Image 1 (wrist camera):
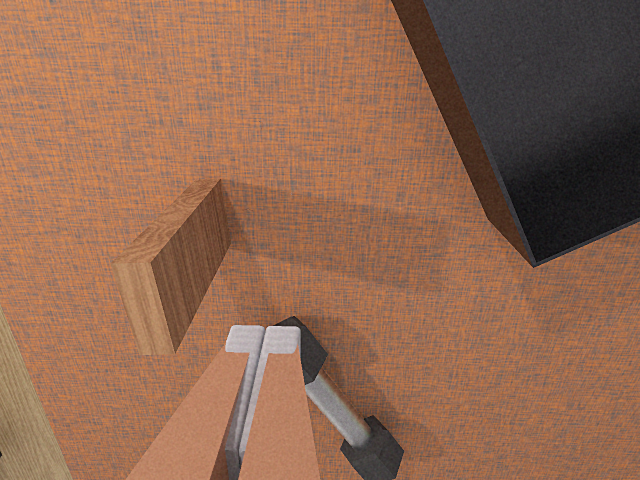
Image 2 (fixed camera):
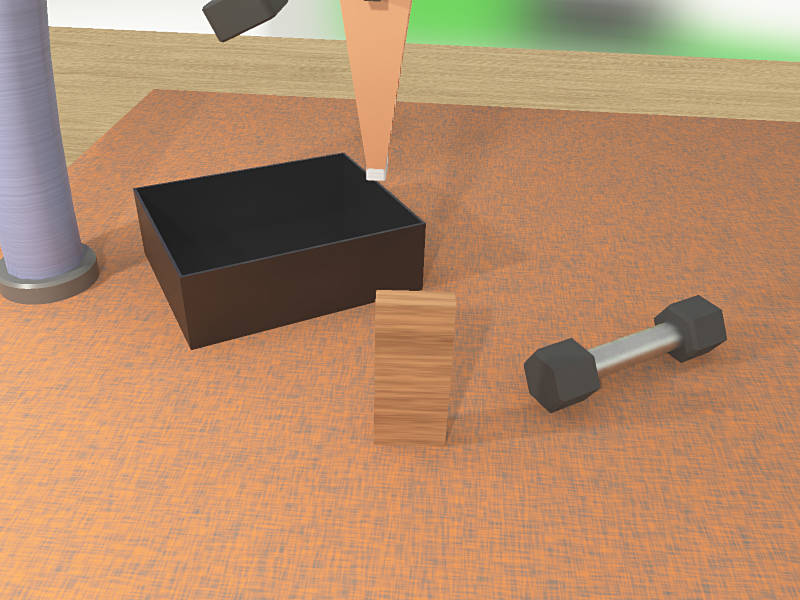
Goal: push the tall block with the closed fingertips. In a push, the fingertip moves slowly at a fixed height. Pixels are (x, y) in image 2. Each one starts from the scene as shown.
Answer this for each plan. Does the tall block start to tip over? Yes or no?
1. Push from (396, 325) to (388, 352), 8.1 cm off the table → Yes
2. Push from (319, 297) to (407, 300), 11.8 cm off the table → Yes
